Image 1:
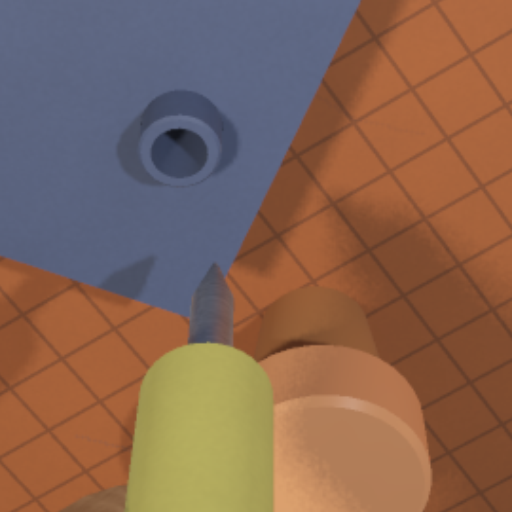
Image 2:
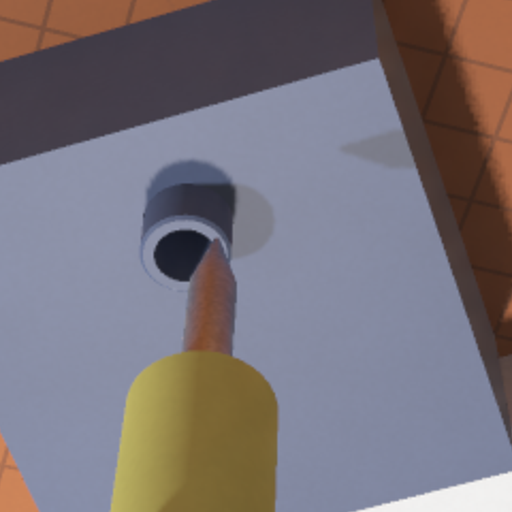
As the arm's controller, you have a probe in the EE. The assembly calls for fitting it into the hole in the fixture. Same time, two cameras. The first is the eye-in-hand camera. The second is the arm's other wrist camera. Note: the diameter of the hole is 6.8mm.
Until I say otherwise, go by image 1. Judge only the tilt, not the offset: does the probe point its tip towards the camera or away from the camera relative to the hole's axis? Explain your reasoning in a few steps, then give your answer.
Tip at (215, 265)
30 mm back along its center line: (203, 442)
If it were straight, that would be at (207, 454)
The difference has a component of 11.3 px towards the camera
At about 8.31 px/mm, that's 11.3 / 8.31 = 1.4 mm
Its rear end leans asin(1.4 / 30) = 3° that way, so its tip points away from the camera
Answer: away
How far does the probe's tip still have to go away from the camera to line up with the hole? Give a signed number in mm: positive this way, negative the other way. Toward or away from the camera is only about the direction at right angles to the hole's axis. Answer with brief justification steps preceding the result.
Image 1: tip at (215, 265), hole at (179, 153)
Image 2: tip at (217, 240), hole at (185, 255)
Let g be the gap along the axis, d the offset away from image 1's camera, and s the offset to the right in image 1
s ≈ 4.9 mm
In image 1 it looks 12.2 mm out along the axis: 0.53 g + 0.85 d - 0.02 s = 12.2
In image 2 it looks -1.7 mm out along the axis: 0.59 g - 0.53 d - 0.61 s = -1.7
Solving: g = 9.7 mm, d = 8.4 mm
Answer: -8.4
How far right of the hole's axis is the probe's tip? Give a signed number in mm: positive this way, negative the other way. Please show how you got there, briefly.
Tip at (215, 265), hole at (179, 153)
Gap along the axis ≈ 9.8 mm
Pushed straight in, it lands at (217, 215)
Its miss has a component of 41.5 px right
Scale that way ≈ 8.41 px/mm
Offset = 41.5 / 8.41 = 4.9 mm
Answer: 4.9
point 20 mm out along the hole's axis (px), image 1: (170, 254)
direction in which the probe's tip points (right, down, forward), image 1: [-0.02, -0.32, 0.95]
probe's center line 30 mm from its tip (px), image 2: (197, 464)
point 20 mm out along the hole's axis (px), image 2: (176, 381)
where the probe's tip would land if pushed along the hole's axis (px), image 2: (219, 184)
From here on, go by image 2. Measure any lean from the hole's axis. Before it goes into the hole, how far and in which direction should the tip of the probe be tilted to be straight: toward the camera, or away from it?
2° away from the camera
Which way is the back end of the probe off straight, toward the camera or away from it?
Away from the camera, by 2°.
